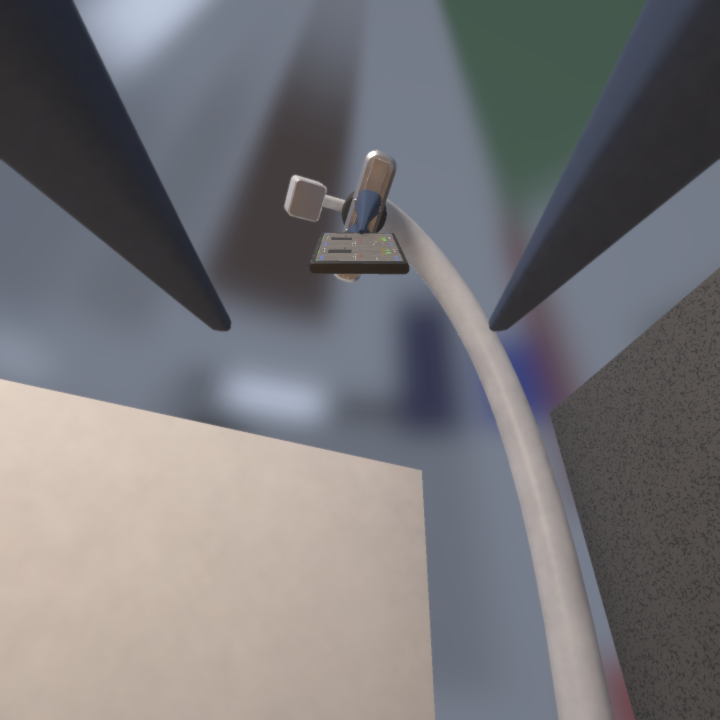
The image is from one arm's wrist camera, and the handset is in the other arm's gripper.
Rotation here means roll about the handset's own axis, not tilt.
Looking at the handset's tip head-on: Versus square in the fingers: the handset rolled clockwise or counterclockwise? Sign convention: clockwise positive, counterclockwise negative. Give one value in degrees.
-18
